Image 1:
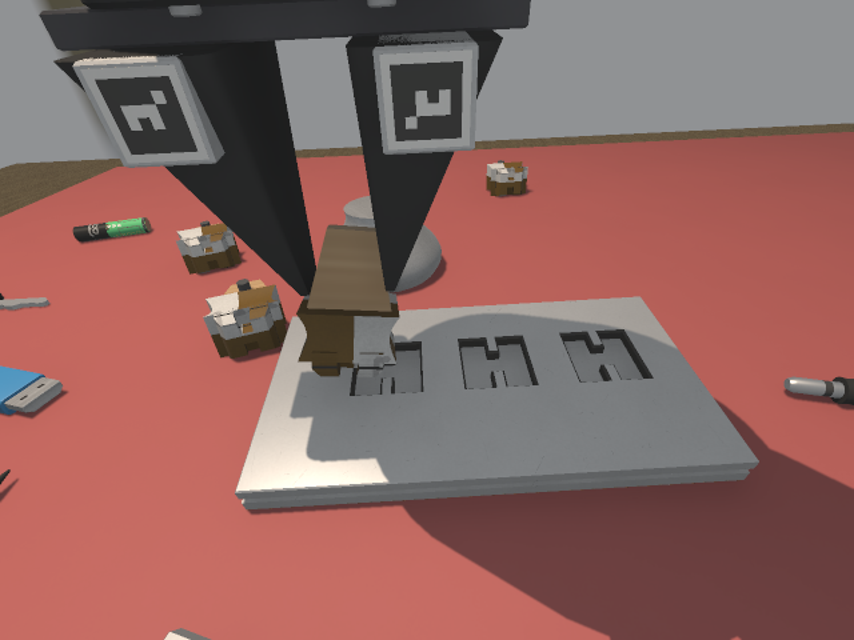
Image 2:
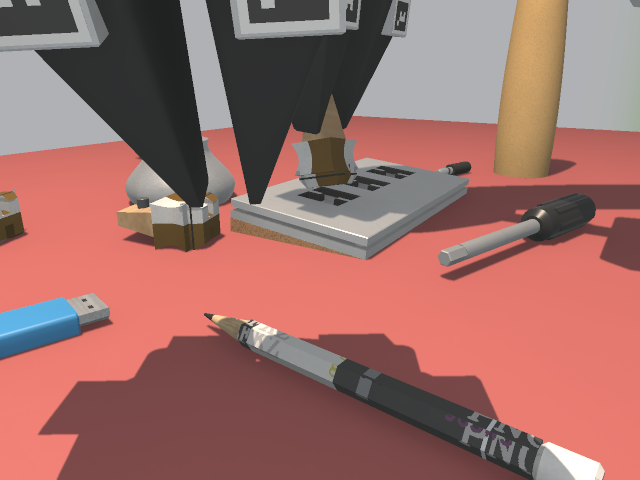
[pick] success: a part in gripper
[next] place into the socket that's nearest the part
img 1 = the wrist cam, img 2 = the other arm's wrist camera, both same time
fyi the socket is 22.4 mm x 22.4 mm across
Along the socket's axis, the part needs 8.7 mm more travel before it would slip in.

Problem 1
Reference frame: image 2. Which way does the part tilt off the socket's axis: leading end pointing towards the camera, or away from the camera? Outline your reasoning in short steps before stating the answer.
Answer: If it were straight, the part would be seen about 75° from end-on
It's seen about 91° from end-on
Its back end leans 91 - 75 = 16° away from the camera, so its leading end points towards the camera
Answer: Towards
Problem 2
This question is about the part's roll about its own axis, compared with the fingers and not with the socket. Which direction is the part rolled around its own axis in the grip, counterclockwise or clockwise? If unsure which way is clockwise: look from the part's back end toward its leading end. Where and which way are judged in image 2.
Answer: Counterclockwise
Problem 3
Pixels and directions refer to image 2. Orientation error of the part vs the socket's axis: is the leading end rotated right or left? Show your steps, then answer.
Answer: Leading end at (329, 185)
20 mm back along its center line: (325, 143)
If it were straight, that would be at (333, 143)
The difference has a component of 8.3 px left
At about 2.13 px/mm, that's 8.3 / 2.13 = 3.9 mm
Its back end leans asin(3.9 / 20) = 11° that way, so its leading end points right
Answer: Right
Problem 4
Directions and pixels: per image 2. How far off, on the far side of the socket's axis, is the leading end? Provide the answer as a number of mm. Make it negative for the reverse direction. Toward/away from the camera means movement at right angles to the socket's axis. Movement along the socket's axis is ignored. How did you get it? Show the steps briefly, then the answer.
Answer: Image 2: leading end at (329, 185), socket at (329, 195)
Image 1: leading end at (349, 363), socket at (387, 366)
Let g be the gap along the axis, d the offset away from image 2's camera, and s the offset to the right in image 2
s ≈ -0.4 mm
In image 2 it looks 4.8 mm out along the axis: 0.96 g + 0.28 d = 4.8
In image 1 it looks -11.8 mm across the axis (right is positive): 0.93 d + 0.37 s = -11.8
Solving: g = 8.7 mm, d = -12.5 mm
Answer: -12.5
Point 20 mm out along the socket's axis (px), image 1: (381, 323)
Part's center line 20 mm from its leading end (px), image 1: (350, 305)
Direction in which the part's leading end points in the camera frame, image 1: [-0.09, 0.92, 0.38]
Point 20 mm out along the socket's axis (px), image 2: (332, 156)
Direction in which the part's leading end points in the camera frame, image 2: [0.11, 0.99, 0.08]
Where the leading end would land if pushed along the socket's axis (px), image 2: (328, 202)
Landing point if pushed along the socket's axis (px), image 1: (353, 381)
